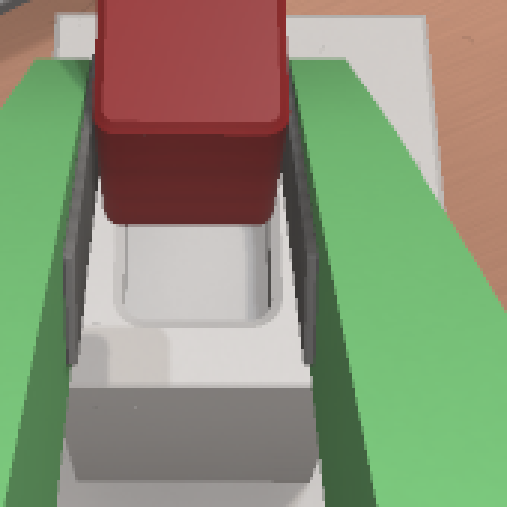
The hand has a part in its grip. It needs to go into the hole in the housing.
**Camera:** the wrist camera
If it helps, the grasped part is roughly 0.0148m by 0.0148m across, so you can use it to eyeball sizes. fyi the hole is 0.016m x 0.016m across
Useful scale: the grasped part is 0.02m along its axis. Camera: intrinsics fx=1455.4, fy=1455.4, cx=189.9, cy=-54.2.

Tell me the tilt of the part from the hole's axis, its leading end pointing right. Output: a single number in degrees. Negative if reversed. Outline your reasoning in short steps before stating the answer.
Leading end at (189, 148)
20 mm back along its center line: (191, 44)
If it were straight, that would be at (191, 43)
The difference has a component of 0.5 px right
At about 12.97 px/mm, that's 0.5 / 12.97 = 0.0 mm
Its tail end leans asin(0.0 / 20) = 0° that way
Answer: 0

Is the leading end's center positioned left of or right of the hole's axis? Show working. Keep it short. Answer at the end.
Leading end at (189, 148), hole at (198, 245)
Gap along the axis ≈ 33.5 mm
Pushed straight in, it lands at (186, 274)
Its miss has a component of 10.9 px left
Scale that way ≈ 9.17 px/mm
Offset = 10.9 / 9.17 = 1.2 mm
Answer: Left

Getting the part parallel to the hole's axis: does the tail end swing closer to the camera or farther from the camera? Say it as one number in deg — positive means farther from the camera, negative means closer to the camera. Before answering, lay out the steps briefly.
Leading end at (189, 148)
20 mm back along its center line: (191, 44)
If it were straight, that would be at (191, 43)
The difference has a component of 1.2 px closer to the camera
At about 11.5 px/mm, that's 1.2 / 11.5 = 0.1 mm
Its tail end leans asin(0.1 / 20) = 0° that way
Answer: 0

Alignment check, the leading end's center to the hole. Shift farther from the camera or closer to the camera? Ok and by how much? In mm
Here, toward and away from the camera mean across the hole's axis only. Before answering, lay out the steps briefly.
Leading end at (189, 148), hole at (198, 245)
Gap along the axis ≈ 33.5 mm
Pushed straight in, it lands at (186, 274)
Its miss has a component of 29.6 px closer to the camera
Scale that way ≈ 8.85 px/mm
Offset = 29.6 / 8.85 = 3.3 mm
Answer: 3.3 mm farther
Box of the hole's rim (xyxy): [123, 176, 273, 317]
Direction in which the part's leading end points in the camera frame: [-0.01, 0.52, 0.85]
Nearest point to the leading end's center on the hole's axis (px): (203, 115)
